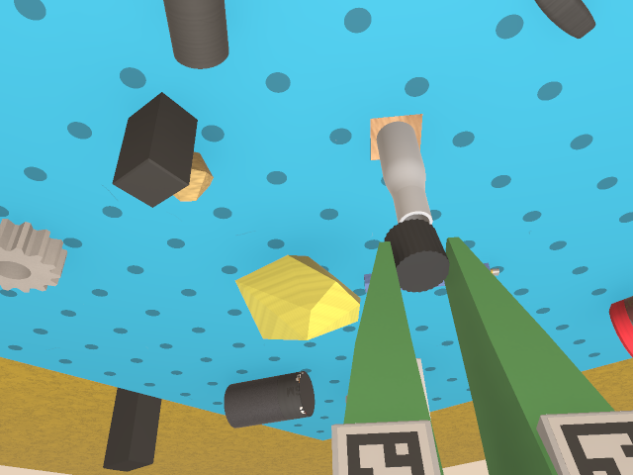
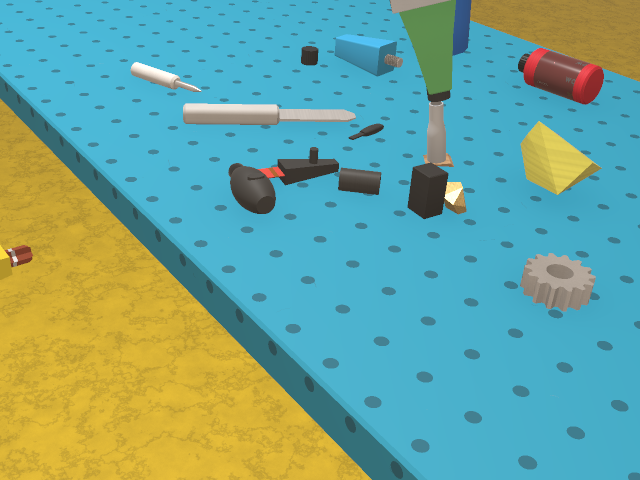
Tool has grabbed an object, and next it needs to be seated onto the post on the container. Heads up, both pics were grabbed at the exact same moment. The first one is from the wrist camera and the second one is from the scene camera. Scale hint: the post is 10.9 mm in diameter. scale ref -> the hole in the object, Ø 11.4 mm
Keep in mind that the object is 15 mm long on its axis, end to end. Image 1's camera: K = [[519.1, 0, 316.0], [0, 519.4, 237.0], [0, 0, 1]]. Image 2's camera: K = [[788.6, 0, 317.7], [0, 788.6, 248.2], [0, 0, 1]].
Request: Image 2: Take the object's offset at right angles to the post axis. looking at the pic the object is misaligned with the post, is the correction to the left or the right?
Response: to the left
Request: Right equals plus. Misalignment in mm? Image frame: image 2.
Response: 2.3 mm
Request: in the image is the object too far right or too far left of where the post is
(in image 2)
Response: too far right
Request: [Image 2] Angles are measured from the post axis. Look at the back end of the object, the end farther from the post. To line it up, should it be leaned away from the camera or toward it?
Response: Toward it
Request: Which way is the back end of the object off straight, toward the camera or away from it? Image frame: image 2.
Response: Away from the camera, by 4°.
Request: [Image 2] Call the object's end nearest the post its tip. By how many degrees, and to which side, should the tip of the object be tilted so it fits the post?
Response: 6° to the left
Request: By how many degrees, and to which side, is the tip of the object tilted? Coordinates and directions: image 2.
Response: 6° to the right
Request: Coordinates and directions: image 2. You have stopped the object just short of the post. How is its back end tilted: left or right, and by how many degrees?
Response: Left, 6°
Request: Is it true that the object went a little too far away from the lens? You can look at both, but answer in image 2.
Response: No
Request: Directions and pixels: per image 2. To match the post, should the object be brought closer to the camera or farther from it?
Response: Farther
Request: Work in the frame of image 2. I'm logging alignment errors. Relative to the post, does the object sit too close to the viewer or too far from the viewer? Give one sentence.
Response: It sits too close to the viewer.
